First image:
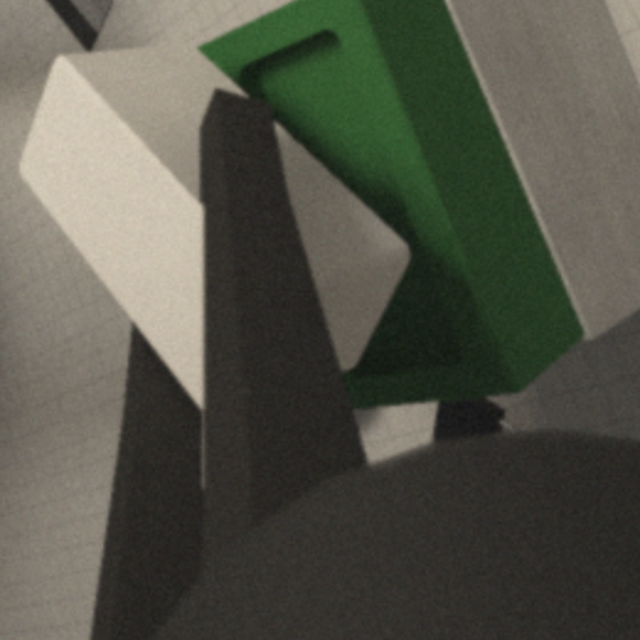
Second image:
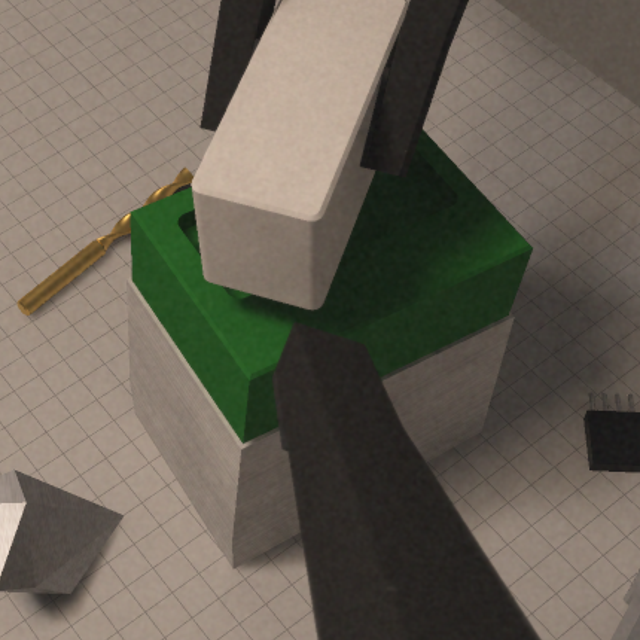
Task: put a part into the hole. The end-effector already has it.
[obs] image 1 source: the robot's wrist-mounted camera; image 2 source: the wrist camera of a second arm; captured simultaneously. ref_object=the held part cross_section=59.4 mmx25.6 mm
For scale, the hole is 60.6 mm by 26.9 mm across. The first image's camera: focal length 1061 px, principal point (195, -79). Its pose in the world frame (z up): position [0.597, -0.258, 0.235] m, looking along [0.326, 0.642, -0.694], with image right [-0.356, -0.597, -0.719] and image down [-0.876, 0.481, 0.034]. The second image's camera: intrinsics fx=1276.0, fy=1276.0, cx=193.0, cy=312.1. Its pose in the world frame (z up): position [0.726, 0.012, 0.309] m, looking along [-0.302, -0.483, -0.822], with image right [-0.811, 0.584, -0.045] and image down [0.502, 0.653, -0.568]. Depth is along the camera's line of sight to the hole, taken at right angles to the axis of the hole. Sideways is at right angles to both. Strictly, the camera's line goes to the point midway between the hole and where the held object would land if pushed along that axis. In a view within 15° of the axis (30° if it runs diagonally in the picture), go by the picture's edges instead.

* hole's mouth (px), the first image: (342, 204)
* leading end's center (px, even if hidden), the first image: (264, 192)
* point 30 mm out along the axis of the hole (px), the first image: (232, 259)
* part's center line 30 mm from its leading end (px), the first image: (132, 224)
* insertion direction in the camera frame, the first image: [0.69, -0.11, 0.71]
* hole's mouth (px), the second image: (319, 209)
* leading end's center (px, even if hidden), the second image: (306, 187)
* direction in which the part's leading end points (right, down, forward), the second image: [0.08, 0.54, 0.84]
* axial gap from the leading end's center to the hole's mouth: 1.43 cm
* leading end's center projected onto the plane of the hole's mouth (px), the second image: (300, 231)
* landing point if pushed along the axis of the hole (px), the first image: (314, 170)
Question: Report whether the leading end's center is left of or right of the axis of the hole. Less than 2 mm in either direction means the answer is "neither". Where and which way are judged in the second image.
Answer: left
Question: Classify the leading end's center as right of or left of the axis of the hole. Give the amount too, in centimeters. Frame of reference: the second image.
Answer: left, 0.36 cm
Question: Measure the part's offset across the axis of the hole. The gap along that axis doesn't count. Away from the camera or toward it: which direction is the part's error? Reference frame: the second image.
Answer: Toward the camera.
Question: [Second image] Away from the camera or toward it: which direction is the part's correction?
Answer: Away from the camera.
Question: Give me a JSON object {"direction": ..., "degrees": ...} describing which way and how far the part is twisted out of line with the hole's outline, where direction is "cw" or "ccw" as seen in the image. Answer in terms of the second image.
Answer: {"direction": "ccw", "degrees": 39}
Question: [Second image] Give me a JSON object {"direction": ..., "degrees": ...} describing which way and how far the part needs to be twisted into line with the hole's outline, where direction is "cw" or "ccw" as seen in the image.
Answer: {"direction": "cw", "degrees": 39}
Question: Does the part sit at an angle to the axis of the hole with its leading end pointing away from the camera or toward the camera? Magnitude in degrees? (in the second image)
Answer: away, 5 degrees
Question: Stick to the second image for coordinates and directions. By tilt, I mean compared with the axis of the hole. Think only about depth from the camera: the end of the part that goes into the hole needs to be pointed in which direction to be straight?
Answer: Toward the camera
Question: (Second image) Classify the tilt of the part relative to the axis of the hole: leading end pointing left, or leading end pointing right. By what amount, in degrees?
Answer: right, 5 degrees
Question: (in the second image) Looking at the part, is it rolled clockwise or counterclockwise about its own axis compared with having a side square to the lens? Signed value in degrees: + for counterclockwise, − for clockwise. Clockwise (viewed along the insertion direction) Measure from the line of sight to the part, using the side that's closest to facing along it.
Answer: -19
